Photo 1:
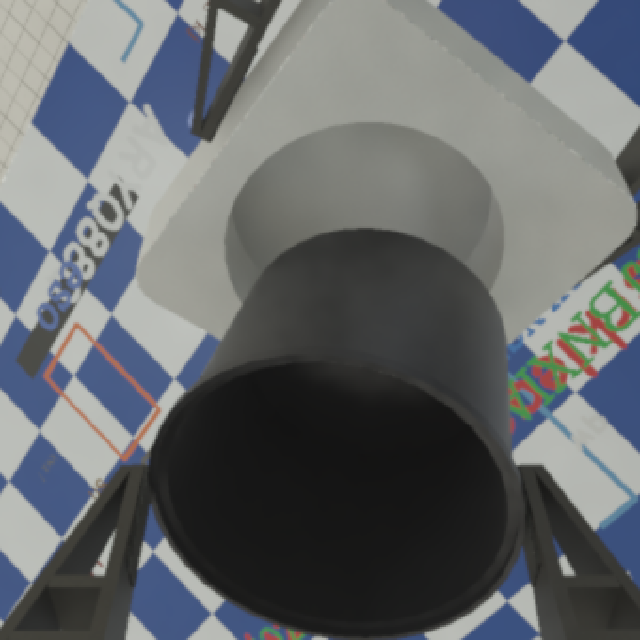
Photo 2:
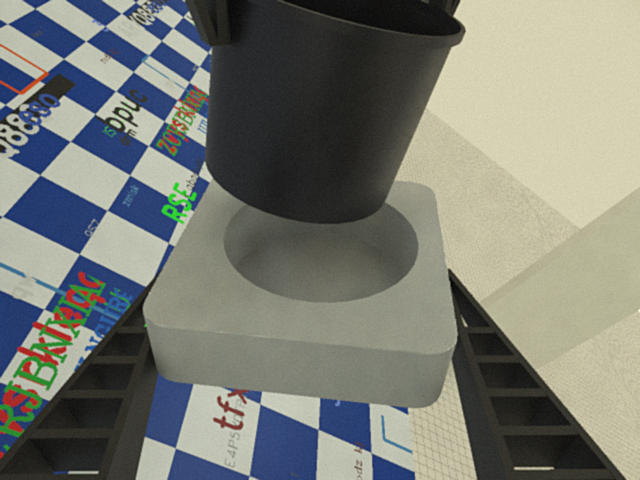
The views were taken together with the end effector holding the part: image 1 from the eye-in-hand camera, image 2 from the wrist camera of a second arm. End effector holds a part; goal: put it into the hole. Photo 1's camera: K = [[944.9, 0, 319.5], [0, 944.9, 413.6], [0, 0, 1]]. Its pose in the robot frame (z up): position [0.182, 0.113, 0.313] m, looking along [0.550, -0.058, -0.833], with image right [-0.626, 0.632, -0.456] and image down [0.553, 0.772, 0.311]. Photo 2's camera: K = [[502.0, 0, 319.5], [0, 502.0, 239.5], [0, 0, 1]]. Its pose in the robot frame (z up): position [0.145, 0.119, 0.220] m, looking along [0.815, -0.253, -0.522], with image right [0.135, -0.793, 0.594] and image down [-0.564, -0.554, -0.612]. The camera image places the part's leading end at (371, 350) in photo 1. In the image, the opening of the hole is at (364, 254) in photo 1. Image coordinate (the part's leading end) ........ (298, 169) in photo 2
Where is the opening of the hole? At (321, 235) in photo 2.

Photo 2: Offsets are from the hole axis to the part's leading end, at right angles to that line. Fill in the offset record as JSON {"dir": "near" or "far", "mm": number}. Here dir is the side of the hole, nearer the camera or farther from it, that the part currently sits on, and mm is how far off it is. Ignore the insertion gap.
{"dir": "far", "mm": 9.2}
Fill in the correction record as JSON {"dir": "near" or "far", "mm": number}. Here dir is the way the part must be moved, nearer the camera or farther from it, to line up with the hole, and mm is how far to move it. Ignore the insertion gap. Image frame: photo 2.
{"dir": "near", "mm": 9.2}
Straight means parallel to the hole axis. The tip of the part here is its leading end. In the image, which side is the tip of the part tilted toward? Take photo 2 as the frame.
Left
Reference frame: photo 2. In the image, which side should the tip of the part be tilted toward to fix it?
Right
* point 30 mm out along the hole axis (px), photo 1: (370, 351)
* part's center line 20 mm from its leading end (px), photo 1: (355, 413)
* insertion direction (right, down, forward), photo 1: [0.00, -0.67, 0.74]
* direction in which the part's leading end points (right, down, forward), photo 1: [0.18, -0.59, 0.79]
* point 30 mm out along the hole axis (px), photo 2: (326, 135)
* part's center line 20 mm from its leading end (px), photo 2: (315, 100)
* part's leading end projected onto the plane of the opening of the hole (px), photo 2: (297, 215)
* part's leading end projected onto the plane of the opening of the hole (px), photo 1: (368, 302)
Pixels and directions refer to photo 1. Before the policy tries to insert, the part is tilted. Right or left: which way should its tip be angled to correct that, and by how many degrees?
Left, 10 degrees
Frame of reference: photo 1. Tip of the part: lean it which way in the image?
Left
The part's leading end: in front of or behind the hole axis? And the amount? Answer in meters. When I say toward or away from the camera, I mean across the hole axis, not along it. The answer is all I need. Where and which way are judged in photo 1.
0.0115 m behind
